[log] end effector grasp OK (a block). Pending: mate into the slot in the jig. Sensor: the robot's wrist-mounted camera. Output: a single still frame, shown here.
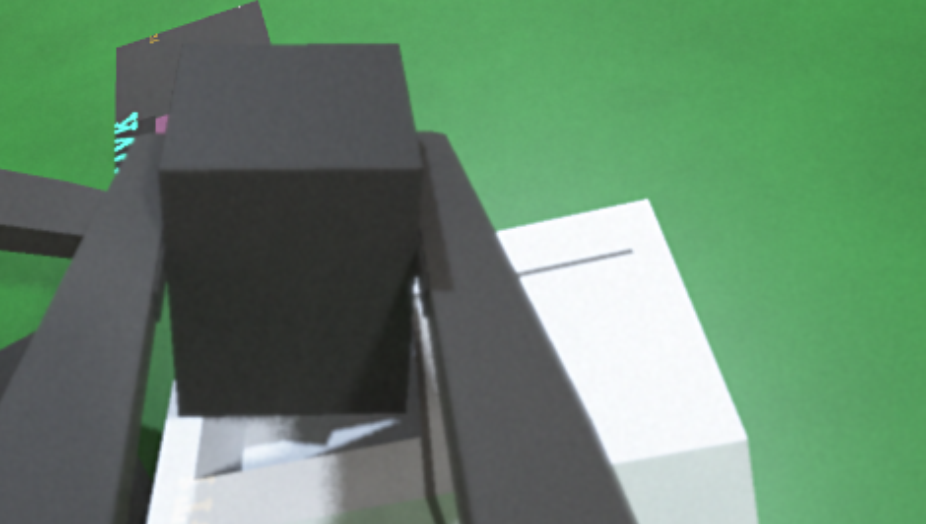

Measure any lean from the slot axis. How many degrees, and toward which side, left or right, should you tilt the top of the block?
16.0 degrees, left

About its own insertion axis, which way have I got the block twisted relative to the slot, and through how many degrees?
Counterclockwise, through 2.7 degrees.

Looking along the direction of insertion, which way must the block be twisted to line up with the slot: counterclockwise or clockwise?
clockwise

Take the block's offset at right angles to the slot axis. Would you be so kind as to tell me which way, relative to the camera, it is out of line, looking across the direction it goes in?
Away from the camera
